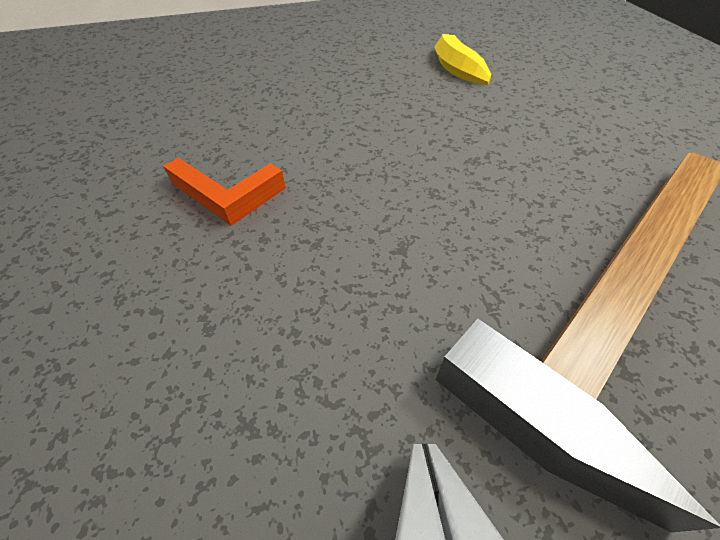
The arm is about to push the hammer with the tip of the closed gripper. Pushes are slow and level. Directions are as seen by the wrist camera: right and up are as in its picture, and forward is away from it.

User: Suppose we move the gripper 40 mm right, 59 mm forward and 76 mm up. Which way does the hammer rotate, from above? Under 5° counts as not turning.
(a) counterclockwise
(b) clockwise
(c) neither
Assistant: b
